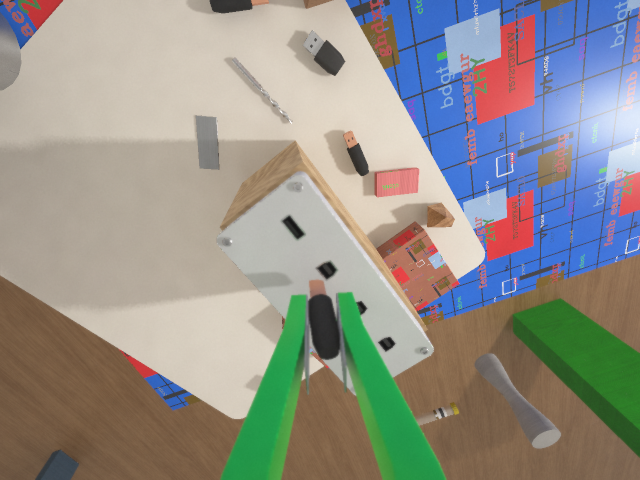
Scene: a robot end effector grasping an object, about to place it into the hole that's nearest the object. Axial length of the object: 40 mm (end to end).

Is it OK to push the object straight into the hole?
No. Tilt the object's back end 6.0 degrees to the left and 16.6 degrees nearer to the camera, pivoting on its tip. Roll it 34.3 degrees anticlockwise, as seen from its back end. Shift the object 6.3 mm to the right and 5.0 mm nearer to the camera. Then push it straight in.
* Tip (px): x=316, y=285
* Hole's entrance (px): x=327, y=269
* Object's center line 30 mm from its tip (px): x=325, y=333
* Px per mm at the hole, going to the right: 1.9
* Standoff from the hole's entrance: 7.1 mm
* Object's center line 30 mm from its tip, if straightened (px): x=316, y=318
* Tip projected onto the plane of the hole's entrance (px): x=316, y=279
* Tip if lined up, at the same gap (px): x=328, y=275
